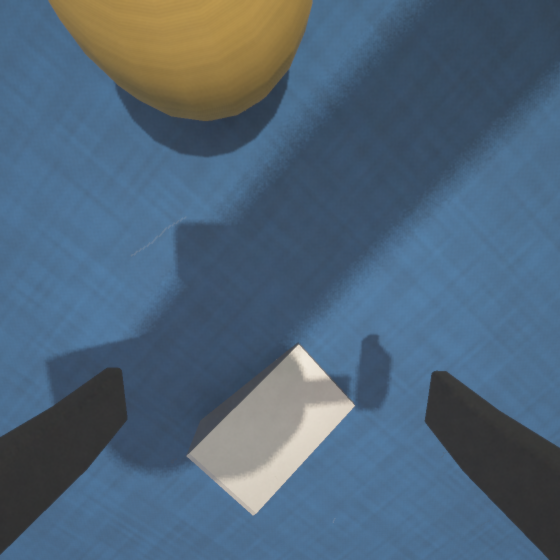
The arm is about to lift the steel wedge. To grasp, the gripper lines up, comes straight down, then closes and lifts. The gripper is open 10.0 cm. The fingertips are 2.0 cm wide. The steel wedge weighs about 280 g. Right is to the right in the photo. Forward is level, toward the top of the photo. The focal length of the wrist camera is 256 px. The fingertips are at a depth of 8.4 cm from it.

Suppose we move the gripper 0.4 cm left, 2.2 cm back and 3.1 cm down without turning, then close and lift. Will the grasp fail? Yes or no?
Yes
